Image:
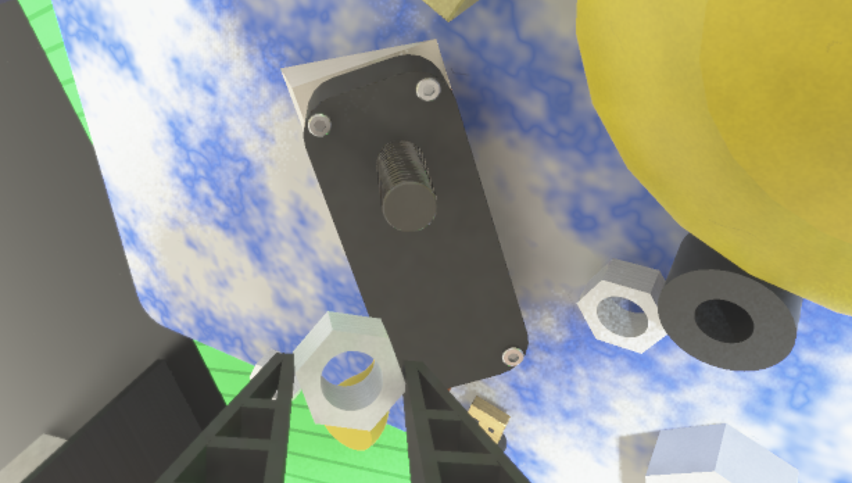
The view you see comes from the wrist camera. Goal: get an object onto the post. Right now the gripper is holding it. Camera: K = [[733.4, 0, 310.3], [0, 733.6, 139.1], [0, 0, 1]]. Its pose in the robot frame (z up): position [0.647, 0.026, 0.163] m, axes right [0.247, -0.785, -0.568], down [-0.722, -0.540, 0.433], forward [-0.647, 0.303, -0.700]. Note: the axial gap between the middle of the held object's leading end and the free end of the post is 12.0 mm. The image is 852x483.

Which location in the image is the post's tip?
(410, 207)

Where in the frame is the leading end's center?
(345, 358)

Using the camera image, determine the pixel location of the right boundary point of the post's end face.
(437, 205)

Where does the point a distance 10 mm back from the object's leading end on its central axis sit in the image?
(351, 380)

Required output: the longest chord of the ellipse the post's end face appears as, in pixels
55 px

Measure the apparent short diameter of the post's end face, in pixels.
50 px

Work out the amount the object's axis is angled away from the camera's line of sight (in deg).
25°

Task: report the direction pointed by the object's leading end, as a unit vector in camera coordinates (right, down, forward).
[-0.07, -0.14, 0.99]

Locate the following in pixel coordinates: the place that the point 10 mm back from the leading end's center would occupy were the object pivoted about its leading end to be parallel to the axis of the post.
(345, 389)

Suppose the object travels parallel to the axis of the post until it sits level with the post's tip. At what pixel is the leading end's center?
(345, 326)

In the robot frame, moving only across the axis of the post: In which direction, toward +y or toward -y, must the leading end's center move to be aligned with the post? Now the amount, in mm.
+y, 1.5 mm

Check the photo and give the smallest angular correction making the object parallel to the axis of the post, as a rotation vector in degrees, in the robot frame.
[-3, -11, -4]

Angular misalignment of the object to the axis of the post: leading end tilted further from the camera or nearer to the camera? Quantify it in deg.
Further, 10°

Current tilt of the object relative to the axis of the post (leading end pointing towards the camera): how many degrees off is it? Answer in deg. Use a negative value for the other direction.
-10

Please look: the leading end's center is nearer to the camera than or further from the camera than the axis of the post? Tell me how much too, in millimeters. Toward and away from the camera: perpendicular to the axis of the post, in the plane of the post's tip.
Further, 27.3 mm

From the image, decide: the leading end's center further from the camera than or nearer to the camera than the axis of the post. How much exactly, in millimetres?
Further, 27.3 mm

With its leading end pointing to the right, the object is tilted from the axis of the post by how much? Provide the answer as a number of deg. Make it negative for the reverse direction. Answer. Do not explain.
-8

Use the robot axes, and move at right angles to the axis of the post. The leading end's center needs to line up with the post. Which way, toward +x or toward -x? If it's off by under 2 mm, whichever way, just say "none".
+x

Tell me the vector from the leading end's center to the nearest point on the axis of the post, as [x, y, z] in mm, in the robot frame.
[29.1, 1.5, -12.5]

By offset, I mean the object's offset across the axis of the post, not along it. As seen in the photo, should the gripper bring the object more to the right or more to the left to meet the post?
It should bring it more to the right.
